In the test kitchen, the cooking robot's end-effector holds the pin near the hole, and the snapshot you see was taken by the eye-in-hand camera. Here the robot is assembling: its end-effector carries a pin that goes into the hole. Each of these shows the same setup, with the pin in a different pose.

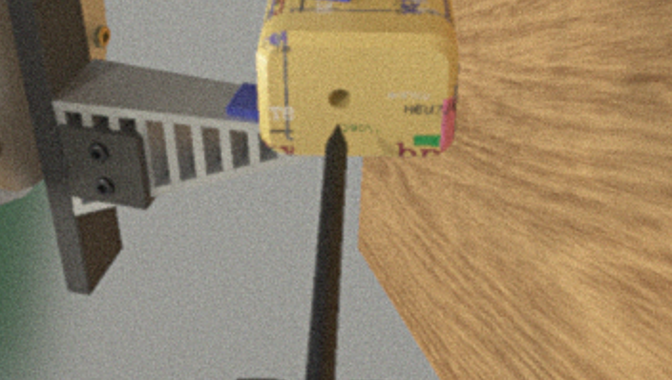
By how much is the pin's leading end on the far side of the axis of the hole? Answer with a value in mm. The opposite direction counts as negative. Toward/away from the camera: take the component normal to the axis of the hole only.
0.0
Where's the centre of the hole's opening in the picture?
[340, 99]
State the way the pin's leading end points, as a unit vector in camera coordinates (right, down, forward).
[0.02, -0.47, 0.89]
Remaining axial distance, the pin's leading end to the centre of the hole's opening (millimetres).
6.8 mm

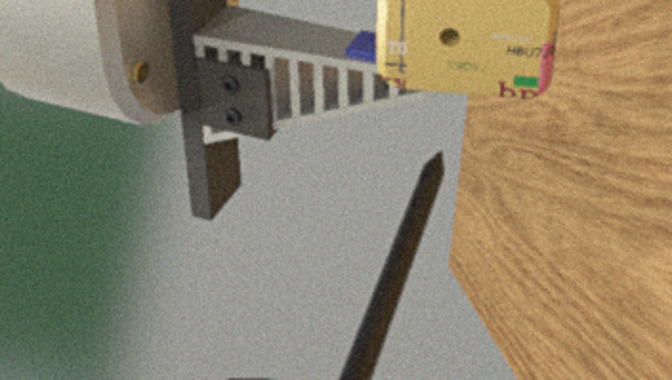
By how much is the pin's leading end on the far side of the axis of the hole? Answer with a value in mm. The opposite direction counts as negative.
+3.3
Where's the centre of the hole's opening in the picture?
[449, 37]
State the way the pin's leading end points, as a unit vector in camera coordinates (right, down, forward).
[0.28, -0.39, 0.88]
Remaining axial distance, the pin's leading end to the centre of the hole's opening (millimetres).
29.4 mm

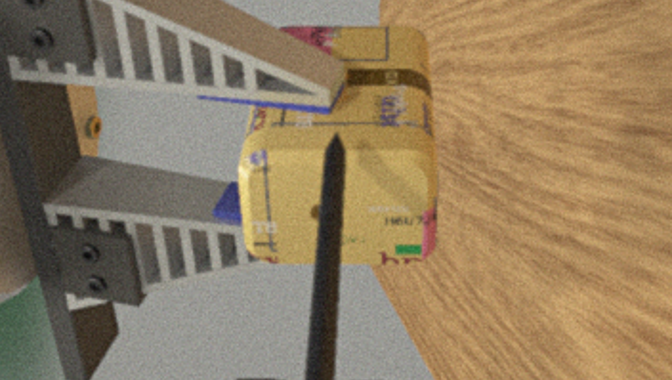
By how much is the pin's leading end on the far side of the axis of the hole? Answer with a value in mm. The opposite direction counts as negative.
-16.0
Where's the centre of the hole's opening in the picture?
[321, 212]
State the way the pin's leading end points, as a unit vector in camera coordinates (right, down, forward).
[0.02, -0.44, 0.90]
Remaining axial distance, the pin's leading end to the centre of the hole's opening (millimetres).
0.2 mm

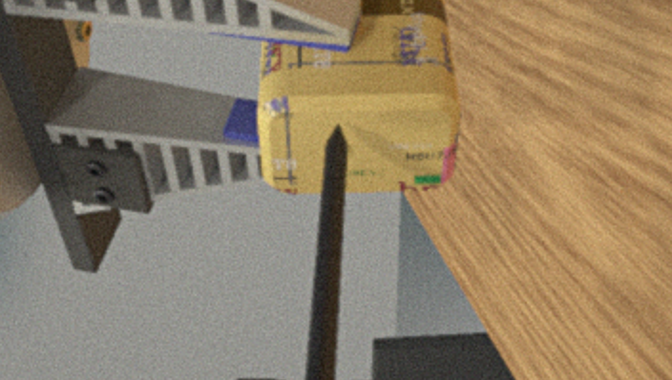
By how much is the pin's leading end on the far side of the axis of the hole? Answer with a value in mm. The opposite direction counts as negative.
-8.5
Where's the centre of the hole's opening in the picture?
[342, 151]
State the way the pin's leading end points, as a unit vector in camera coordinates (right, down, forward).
[0.02, -0.47, 0.89]
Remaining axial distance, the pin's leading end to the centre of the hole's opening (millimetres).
1.8 mm

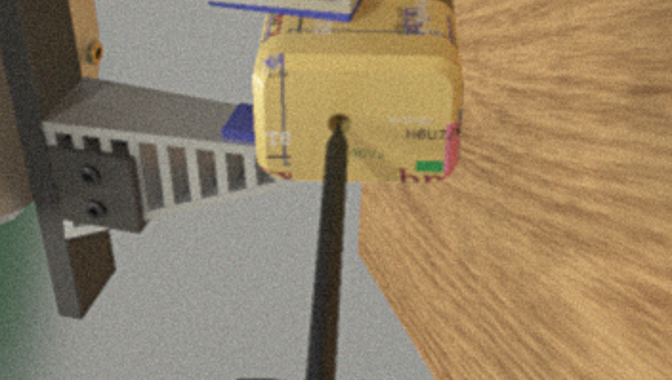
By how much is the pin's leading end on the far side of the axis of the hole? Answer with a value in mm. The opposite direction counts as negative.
+0.1
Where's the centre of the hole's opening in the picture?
[339, 123]
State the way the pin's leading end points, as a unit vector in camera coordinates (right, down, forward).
[0.02, -0.47, 0.88]
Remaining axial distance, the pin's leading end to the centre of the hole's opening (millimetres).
0.2 mm

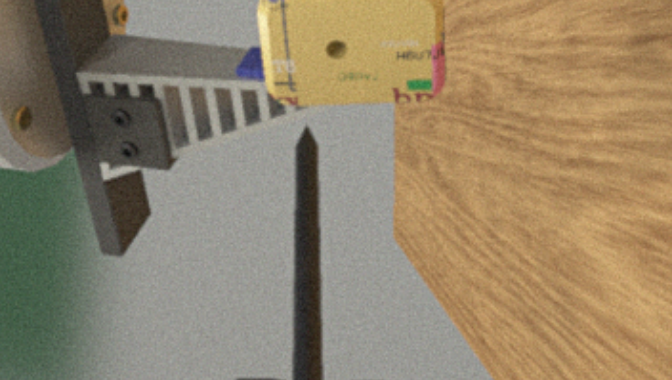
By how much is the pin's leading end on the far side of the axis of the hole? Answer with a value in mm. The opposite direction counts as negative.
+0.6
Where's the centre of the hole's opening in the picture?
[336, 49]
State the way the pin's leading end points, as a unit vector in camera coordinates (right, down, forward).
[-0.05, -0.46, 0.89]
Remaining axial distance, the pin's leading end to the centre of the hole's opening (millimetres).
21.6 mm

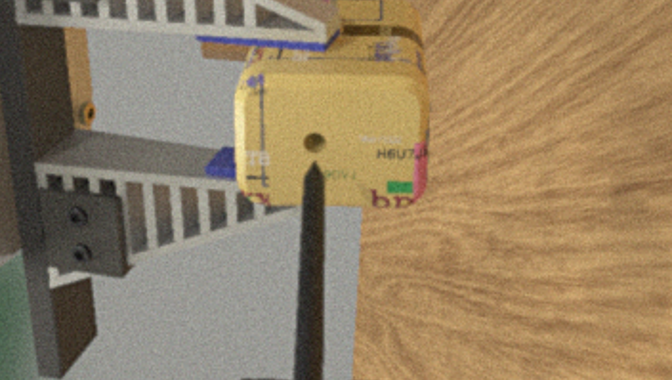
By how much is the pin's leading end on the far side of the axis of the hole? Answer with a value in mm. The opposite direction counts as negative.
-0.9
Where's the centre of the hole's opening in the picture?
[314, 143]
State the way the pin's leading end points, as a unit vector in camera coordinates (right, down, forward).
[-0.03, -0.34, 0.94]
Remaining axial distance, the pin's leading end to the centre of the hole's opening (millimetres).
7.9 mm
